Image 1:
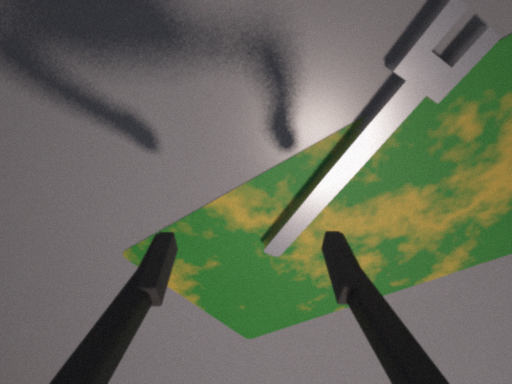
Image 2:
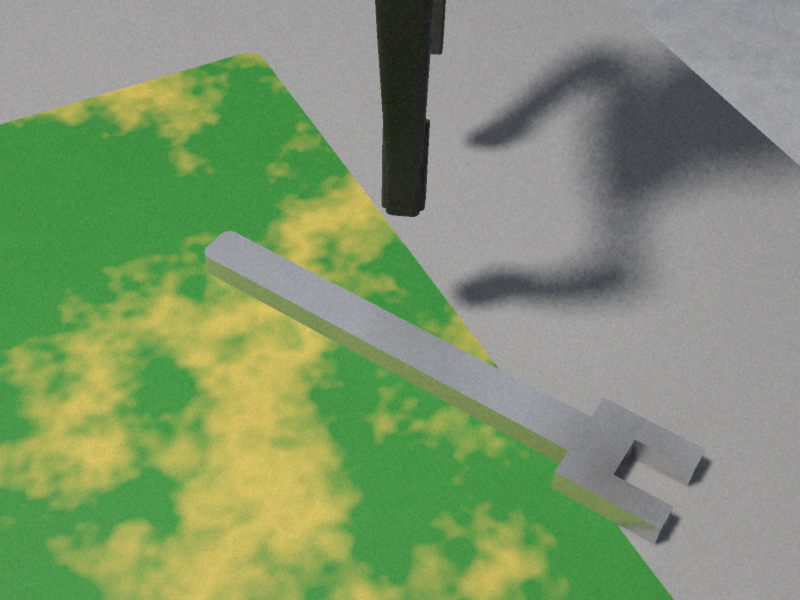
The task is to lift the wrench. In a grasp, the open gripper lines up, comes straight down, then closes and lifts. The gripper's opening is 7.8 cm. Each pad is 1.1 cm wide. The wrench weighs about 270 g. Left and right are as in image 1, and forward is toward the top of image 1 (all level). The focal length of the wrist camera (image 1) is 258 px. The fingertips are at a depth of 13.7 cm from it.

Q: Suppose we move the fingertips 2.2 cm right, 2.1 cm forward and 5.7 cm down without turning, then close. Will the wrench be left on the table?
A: Yes.

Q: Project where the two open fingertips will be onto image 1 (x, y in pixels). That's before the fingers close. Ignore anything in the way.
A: (223, 154) and (340, 154)

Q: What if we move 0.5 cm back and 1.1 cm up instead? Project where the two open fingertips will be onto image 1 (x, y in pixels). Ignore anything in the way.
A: (172, 264) and (325, 263)

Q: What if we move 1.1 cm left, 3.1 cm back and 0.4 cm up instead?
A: (164, 282) and (297, 281)
